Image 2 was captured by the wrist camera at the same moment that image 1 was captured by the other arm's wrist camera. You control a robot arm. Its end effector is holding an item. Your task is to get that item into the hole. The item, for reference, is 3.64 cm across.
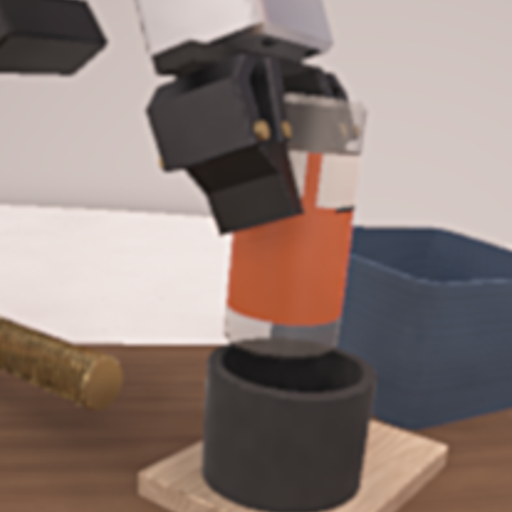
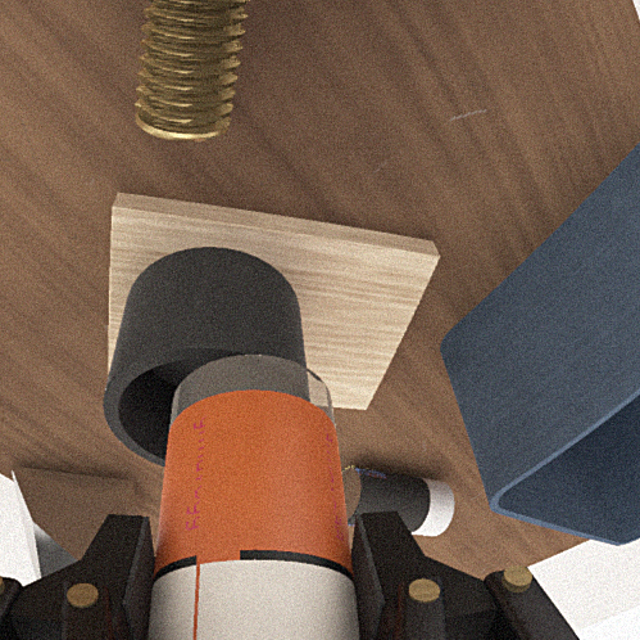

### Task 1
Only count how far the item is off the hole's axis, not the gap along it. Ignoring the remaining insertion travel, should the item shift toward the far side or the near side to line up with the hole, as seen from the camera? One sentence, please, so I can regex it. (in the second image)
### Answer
It should shift toward the far side.

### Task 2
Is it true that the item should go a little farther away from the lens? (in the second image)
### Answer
Yes

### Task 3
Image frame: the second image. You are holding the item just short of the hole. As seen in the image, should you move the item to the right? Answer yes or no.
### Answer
No
